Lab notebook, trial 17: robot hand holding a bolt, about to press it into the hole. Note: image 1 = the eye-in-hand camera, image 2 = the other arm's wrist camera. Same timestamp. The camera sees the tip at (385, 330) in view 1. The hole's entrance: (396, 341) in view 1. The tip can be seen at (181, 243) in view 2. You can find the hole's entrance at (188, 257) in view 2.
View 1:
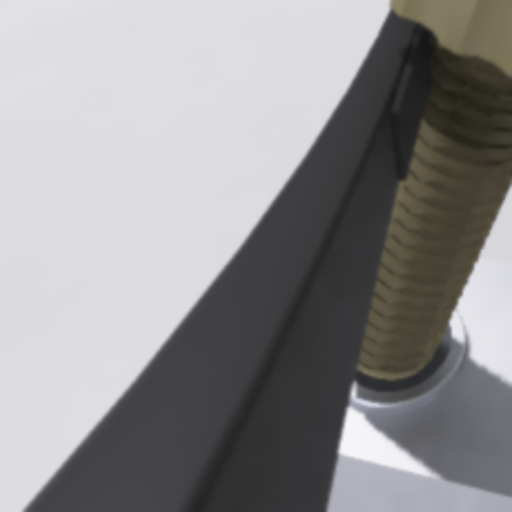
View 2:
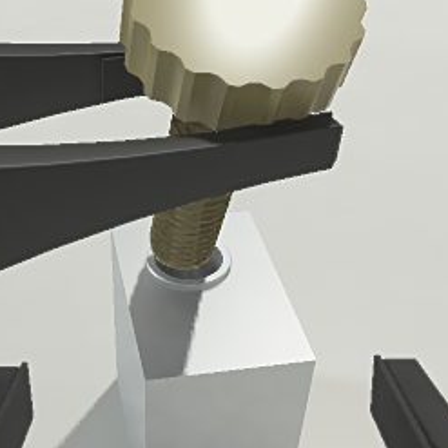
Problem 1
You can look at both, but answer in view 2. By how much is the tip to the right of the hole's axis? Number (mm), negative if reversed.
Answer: -2

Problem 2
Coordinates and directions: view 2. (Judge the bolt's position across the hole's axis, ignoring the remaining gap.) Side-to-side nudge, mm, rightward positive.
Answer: 2 mm

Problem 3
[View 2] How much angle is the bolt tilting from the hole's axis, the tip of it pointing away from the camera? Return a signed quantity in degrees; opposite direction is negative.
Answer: 20

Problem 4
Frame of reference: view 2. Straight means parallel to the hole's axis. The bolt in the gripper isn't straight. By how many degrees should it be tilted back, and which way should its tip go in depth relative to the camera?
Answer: 20°, tip toward the camera

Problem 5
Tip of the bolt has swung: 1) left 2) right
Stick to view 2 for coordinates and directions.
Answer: 1

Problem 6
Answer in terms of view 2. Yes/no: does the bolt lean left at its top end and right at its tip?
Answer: no

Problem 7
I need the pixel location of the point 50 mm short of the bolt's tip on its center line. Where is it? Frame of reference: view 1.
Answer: (469, 121)

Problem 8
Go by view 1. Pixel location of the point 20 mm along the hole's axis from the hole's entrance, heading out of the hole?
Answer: (384, 259)

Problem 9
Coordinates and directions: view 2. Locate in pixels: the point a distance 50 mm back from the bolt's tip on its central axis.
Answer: (211, 129)

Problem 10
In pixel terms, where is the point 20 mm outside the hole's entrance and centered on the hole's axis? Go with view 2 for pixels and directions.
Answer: (190, 201)

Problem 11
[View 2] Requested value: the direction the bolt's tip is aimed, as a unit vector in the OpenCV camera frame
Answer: [-0.11, 0.44, 0.89]

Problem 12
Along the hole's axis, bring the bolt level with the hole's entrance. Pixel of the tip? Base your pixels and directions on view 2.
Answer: (180, 257)

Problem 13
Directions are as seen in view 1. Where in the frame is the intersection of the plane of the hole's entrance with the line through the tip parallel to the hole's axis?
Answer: (389, 351)
